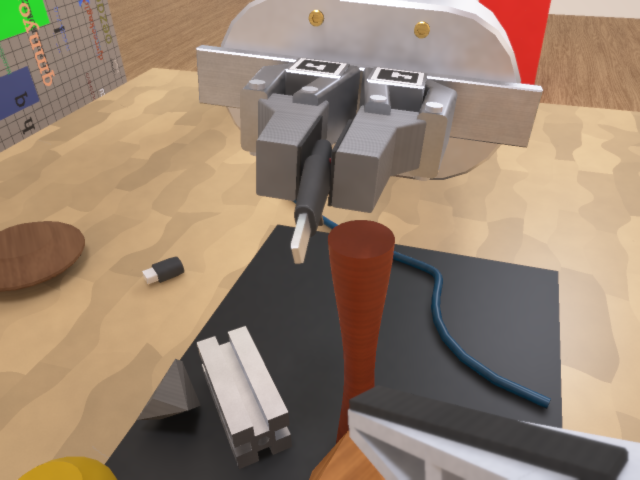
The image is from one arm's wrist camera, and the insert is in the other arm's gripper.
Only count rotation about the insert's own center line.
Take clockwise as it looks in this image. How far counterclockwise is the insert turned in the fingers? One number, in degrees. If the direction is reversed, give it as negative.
13
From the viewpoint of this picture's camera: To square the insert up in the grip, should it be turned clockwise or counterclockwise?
clockwise
